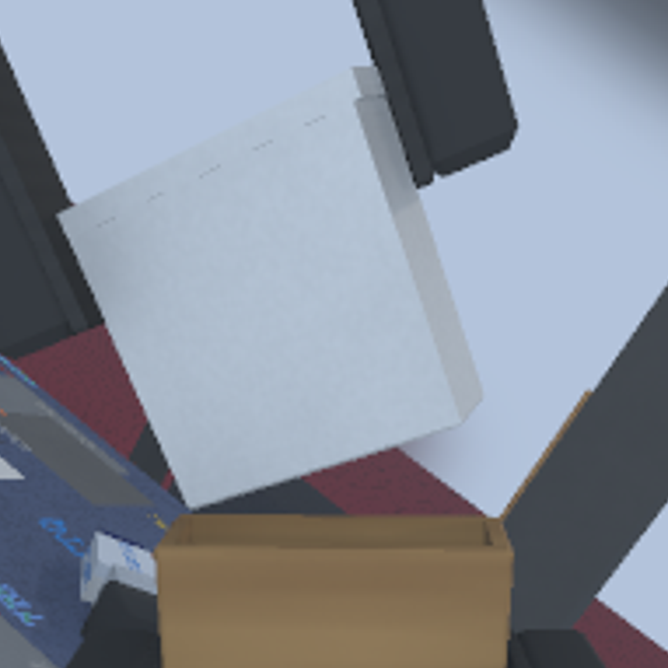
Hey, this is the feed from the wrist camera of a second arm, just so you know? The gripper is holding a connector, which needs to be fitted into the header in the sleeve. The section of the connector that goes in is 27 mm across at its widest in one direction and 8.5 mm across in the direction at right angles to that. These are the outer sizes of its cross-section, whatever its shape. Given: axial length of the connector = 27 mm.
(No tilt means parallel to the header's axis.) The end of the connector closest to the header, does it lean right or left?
It leans right.

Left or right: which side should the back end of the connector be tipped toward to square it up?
Right

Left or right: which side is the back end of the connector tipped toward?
Left
